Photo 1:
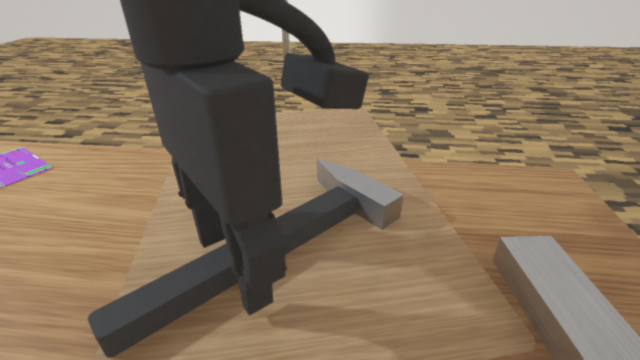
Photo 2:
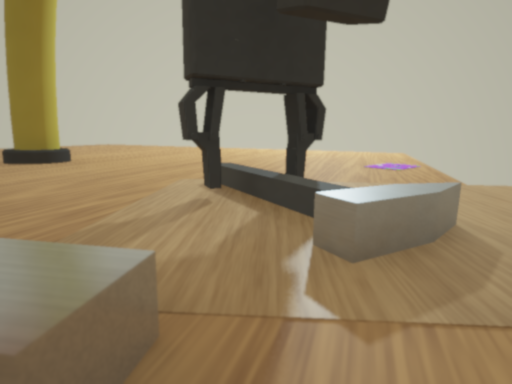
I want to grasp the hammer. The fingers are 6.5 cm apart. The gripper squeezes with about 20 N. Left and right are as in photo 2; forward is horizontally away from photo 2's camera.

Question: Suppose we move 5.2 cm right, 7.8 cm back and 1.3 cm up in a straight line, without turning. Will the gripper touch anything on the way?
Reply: No.
